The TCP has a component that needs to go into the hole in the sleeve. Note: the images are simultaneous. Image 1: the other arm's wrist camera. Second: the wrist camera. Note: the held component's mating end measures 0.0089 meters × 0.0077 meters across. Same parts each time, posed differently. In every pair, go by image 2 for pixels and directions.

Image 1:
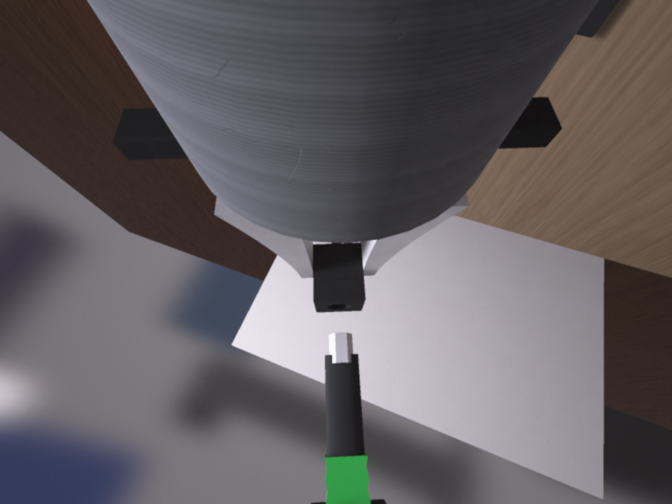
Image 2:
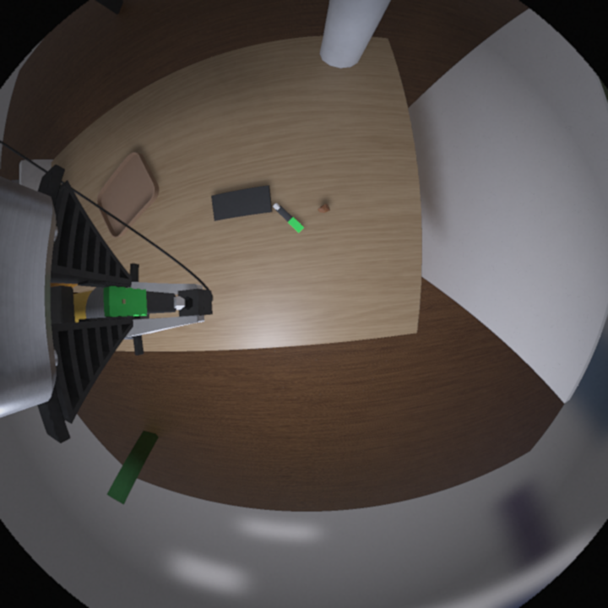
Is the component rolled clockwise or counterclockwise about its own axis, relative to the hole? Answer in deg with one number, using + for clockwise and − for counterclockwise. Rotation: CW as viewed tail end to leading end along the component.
0
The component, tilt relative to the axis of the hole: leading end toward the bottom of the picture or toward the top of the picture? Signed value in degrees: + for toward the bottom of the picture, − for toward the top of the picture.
0
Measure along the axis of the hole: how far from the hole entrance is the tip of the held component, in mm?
10.6 mm

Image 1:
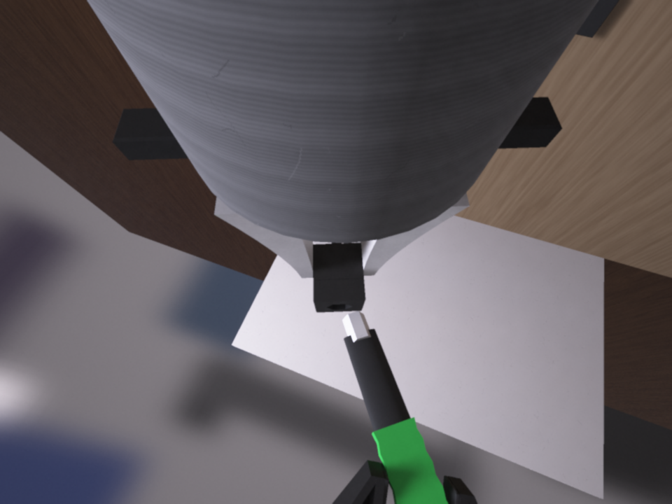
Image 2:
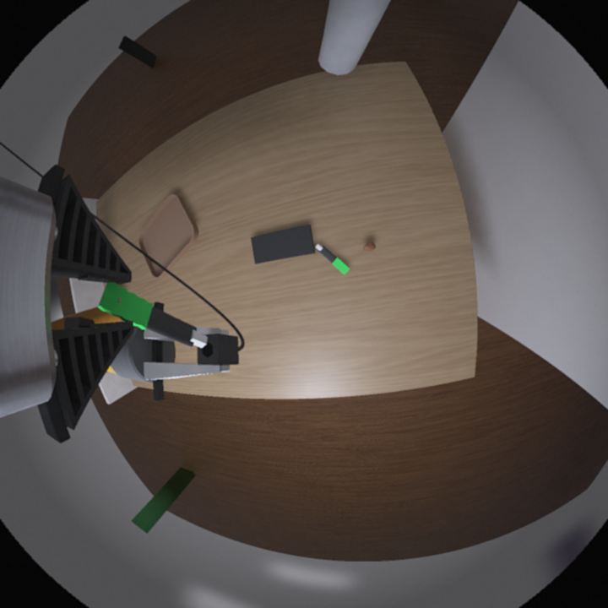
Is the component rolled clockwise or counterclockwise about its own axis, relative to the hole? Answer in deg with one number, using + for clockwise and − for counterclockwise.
1
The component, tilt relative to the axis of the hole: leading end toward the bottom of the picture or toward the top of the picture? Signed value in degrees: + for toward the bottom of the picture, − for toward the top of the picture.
13
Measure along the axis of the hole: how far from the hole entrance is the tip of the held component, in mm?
4.0 mm

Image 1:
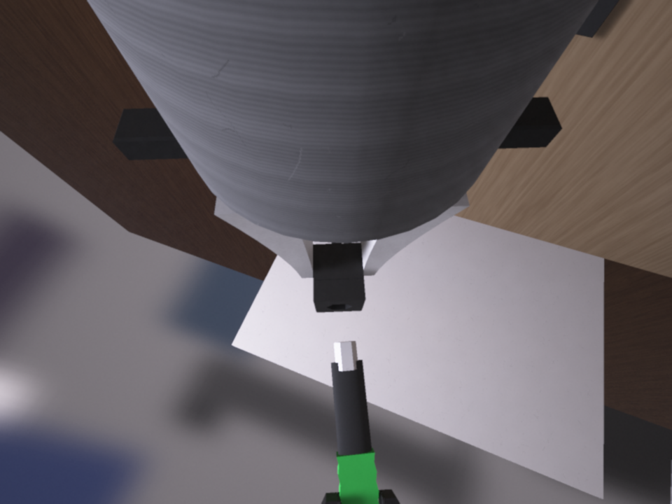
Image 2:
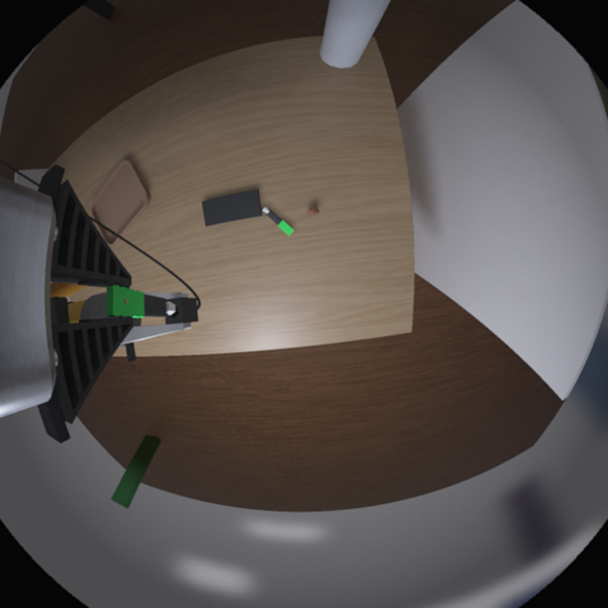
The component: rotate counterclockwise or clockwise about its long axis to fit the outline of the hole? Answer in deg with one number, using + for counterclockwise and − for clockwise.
1
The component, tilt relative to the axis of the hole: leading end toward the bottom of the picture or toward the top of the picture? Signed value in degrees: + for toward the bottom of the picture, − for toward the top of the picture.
3
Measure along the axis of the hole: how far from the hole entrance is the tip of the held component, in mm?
12.7 mm

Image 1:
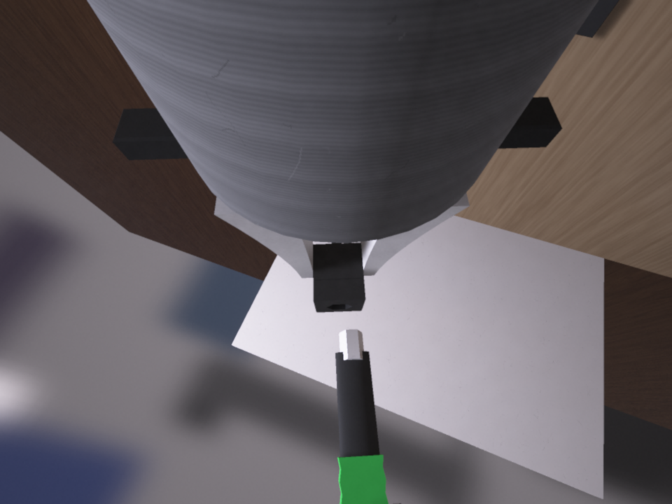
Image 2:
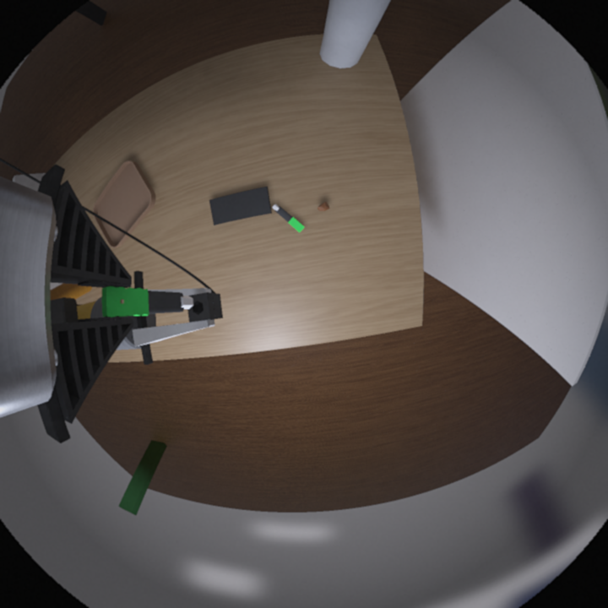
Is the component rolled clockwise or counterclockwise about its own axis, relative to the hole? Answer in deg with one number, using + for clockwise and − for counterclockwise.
3
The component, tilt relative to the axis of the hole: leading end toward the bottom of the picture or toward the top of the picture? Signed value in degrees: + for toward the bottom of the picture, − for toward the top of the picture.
0
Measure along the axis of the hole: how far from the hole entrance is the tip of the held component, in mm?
10.2 mm
